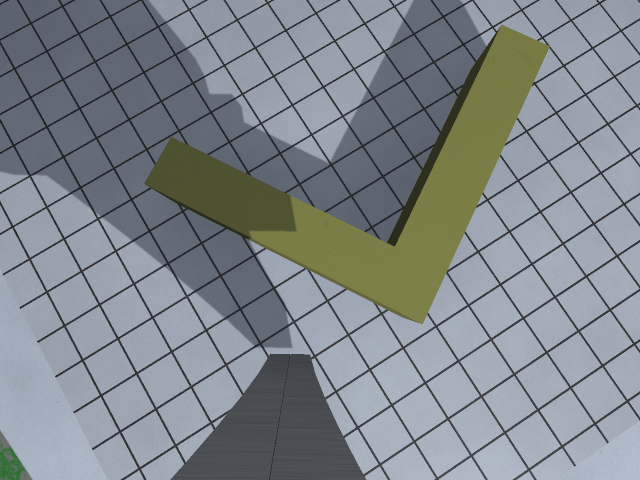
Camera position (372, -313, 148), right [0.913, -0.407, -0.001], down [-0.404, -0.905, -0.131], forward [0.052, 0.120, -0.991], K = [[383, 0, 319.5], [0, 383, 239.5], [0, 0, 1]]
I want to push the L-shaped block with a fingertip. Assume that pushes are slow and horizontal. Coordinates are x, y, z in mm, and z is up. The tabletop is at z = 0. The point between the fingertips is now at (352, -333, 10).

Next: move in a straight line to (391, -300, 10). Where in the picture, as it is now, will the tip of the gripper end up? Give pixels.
(352, 235)

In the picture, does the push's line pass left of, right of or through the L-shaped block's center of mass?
Through it

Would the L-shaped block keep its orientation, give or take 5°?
Yes.

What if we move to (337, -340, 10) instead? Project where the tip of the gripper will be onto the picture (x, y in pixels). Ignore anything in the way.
(258, 402)

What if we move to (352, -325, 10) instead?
(280, 344)
